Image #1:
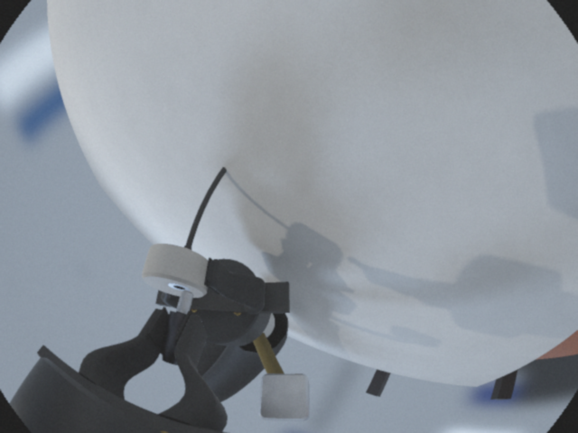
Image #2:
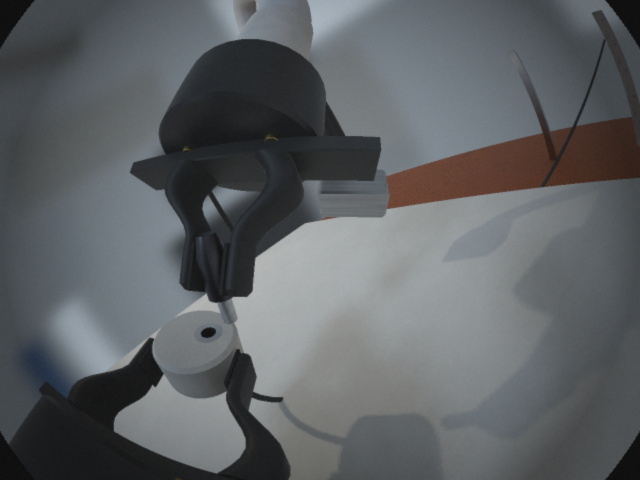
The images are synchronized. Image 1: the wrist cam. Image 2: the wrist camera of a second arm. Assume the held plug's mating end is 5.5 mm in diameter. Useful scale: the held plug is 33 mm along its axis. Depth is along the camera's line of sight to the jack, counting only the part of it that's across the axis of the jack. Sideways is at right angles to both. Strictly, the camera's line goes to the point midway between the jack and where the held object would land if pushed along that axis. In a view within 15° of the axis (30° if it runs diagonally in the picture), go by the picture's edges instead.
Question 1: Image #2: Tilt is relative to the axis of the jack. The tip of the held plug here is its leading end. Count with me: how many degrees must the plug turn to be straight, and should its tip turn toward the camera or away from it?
6 degrees, away from the camera.

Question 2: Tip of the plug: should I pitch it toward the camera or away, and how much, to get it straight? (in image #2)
Away, 6°

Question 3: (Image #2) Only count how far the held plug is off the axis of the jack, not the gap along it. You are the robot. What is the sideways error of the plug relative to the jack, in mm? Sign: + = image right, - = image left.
+9.5 mm

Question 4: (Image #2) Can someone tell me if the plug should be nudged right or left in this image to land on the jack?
It should be nudged left.

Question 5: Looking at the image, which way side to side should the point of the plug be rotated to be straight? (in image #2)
Left

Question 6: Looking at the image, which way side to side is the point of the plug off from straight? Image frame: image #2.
Right
